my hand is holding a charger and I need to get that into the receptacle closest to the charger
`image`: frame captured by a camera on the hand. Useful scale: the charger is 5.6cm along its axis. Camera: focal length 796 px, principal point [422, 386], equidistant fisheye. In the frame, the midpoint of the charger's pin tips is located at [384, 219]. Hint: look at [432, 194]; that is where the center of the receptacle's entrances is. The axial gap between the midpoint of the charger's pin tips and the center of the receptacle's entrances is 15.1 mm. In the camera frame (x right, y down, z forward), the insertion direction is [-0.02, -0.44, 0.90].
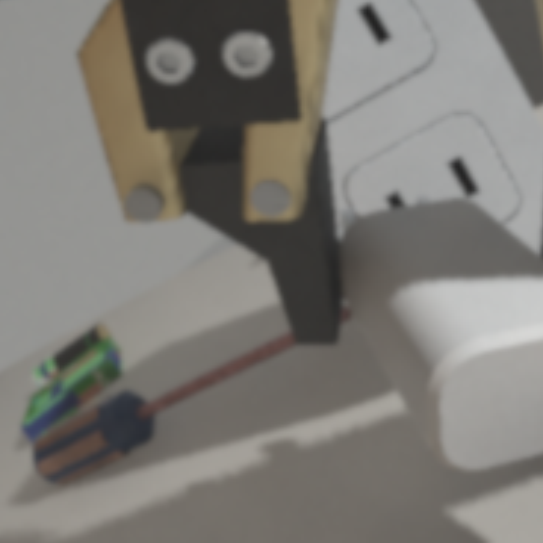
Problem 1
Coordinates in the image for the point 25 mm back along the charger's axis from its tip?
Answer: [436, 280]

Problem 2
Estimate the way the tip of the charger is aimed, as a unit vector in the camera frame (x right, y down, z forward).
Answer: [-0.32, -0.50, 0.80]

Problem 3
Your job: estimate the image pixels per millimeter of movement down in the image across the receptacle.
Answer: 5.5

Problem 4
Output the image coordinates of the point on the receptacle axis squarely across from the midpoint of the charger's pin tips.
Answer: [435, 214]

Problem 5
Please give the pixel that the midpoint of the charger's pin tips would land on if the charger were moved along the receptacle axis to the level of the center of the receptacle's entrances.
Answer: [386, 199]

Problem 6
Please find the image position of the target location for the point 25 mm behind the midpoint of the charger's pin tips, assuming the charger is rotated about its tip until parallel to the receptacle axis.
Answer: [380, 266]

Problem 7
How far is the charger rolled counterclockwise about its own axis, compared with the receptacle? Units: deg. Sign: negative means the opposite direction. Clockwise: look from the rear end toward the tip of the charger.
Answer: -25

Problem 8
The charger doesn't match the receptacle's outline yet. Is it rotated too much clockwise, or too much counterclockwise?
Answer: It's rotated too much clockwise.

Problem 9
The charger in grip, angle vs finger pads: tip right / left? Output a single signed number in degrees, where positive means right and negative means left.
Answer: -20

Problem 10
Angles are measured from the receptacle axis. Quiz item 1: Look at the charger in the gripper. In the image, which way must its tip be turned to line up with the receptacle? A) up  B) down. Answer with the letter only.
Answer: B

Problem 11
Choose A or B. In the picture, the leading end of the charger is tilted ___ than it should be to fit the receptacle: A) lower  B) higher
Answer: B

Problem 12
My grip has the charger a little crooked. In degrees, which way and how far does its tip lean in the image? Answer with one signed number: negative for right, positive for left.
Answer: 17°

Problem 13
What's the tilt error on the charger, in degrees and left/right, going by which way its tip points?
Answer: 17° left

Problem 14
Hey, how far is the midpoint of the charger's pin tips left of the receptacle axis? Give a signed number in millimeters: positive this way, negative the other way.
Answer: 8.2

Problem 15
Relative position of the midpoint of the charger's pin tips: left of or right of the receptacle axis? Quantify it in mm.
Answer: Left, 8.2 mm

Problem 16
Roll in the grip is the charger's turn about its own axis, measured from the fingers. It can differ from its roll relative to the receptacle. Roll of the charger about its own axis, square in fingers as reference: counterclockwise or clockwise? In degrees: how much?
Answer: Counterclockwise, 2°
